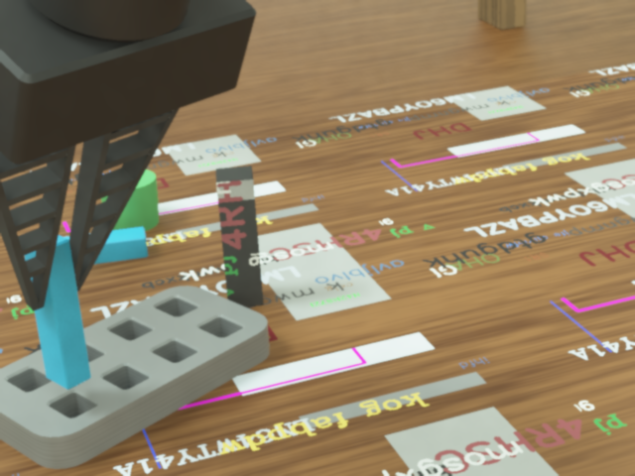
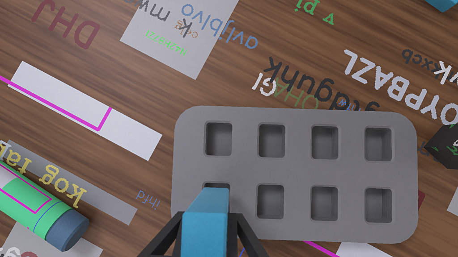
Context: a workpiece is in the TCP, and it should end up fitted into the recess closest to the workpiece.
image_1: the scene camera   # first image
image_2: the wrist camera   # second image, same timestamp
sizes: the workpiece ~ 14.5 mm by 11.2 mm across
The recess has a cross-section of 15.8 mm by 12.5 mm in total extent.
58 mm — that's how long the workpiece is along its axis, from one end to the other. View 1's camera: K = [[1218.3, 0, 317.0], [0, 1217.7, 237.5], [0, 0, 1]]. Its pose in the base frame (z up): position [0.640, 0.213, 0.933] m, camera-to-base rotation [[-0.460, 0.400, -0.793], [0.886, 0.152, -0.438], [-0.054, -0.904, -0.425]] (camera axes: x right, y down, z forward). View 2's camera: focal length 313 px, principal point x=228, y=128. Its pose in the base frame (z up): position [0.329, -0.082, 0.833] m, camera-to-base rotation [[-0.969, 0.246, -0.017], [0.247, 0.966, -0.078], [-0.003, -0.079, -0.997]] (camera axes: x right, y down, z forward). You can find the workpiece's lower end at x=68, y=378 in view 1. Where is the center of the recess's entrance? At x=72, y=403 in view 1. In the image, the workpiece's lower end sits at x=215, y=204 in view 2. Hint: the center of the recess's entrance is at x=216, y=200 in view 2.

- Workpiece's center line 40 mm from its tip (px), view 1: x=52, y=284
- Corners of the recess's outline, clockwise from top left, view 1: x=47, y=403, x=73, y=389, x=98, y=403, x=71, y=417
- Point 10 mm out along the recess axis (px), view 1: x=69, y=381
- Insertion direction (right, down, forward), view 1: [0.05, 0.90, 0.42]
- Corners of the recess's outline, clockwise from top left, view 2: x=203, y=182, x=230, y=183, x=229, y=217, x=202, y=217
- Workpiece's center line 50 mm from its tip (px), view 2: x=206, y=234
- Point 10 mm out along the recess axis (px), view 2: x=215, y=203
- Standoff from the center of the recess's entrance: 11.2 mm
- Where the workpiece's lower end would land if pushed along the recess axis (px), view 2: x=216, y=200
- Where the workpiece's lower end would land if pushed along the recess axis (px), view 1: x=73, y=403
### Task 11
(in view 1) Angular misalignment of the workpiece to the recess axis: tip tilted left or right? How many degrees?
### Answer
0°
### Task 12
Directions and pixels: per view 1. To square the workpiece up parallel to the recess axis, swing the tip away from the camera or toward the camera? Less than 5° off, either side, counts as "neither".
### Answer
neither
